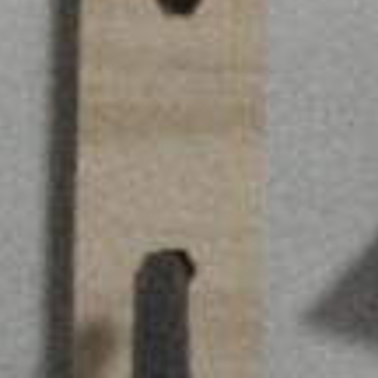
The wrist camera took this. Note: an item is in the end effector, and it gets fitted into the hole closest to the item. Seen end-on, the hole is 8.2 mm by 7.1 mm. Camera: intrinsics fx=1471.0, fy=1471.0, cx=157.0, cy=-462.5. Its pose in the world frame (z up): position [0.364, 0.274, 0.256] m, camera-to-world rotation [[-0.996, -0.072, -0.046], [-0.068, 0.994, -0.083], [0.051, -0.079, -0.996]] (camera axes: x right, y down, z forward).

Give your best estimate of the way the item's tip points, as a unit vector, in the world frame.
[-0.05, -0.08, -1.00]
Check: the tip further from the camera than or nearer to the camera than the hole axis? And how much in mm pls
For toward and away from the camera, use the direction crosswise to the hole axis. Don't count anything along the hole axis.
nearer, 8 mm
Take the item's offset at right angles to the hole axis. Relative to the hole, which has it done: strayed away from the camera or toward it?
toward
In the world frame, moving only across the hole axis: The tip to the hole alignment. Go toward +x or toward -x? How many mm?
-x, 4 mm
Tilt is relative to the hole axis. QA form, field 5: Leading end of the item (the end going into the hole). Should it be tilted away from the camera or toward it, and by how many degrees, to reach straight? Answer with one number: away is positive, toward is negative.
4°
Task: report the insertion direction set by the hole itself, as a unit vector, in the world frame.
[0.00, 0.00, -1.00]
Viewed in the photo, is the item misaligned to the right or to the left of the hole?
Left
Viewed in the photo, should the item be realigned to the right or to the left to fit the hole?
Right
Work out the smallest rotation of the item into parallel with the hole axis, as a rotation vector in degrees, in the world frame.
[5, -3, 0]
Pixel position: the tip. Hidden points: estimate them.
[160, 273]
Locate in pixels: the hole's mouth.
[173, 271]
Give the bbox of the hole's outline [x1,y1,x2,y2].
[149, 248, 196, 293]
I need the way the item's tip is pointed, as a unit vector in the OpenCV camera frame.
[0.00, 0.00, 1.00]
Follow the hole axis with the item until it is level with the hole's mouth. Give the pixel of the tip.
[153, 221]
